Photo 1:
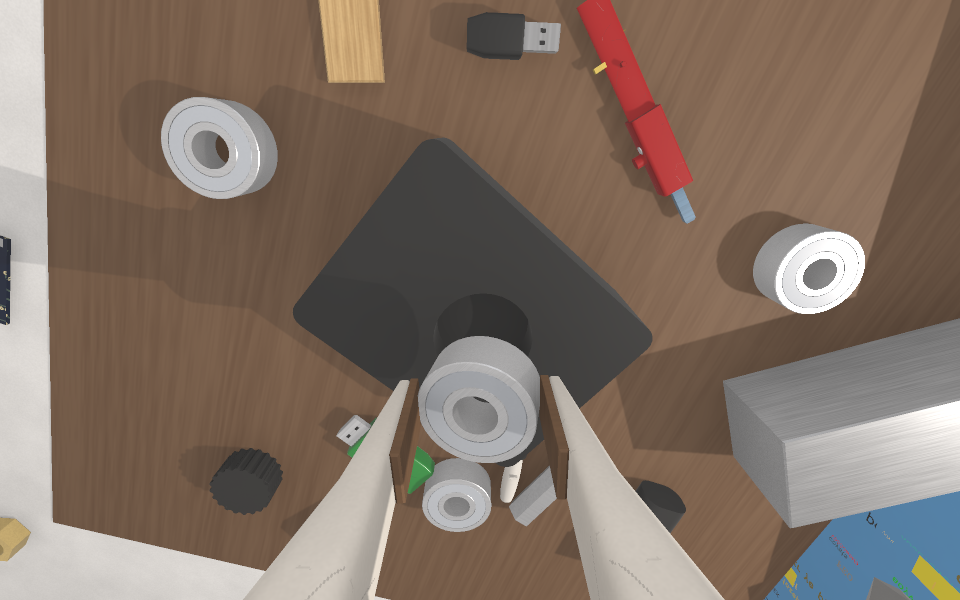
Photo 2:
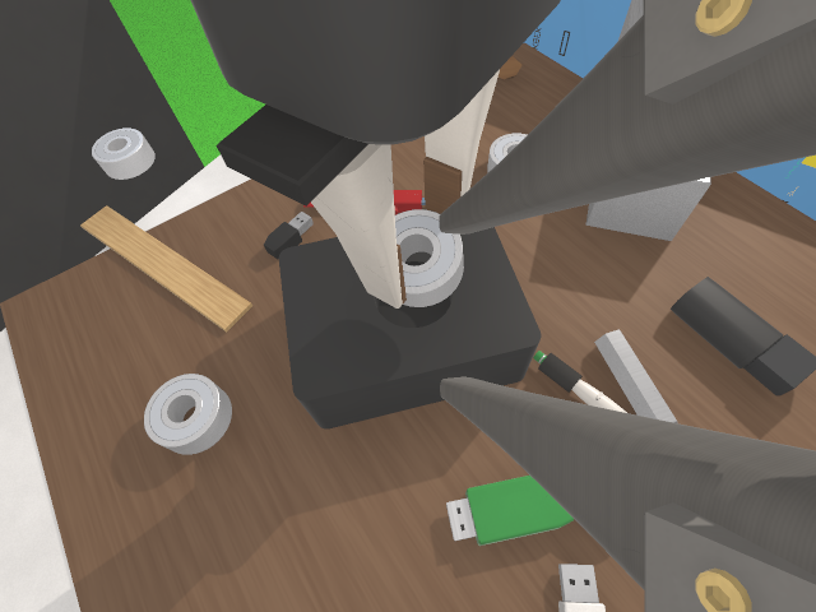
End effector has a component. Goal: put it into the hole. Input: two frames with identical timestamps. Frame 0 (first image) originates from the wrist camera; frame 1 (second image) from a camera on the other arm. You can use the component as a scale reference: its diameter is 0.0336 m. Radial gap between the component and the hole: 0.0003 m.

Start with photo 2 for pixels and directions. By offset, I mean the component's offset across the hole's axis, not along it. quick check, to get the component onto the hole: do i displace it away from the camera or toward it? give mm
away from the camera, 2.1 mm

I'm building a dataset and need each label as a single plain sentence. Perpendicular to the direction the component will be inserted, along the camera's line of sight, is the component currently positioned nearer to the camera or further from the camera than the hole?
It is positioned nearer to the camera.

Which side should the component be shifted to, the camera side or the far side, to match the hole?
The far side, 2.1 mm.

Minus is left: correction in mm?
-3.8 mm

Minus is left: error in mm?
3.8 mm

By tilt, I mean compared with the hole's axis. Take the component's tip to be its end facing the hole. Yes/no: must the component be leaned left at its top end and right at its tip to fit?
no

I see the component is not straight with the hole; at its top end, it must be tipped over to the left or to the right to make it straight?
It must be tipped to the right.

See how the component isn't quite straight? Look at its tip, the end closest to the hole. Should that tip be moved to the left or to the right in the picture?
Left

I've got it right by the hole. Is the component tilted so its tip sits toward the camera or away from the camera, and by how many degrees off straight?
Tip away from the camera, 11°

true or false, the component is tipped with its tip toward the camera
false

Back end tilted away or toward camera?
toward
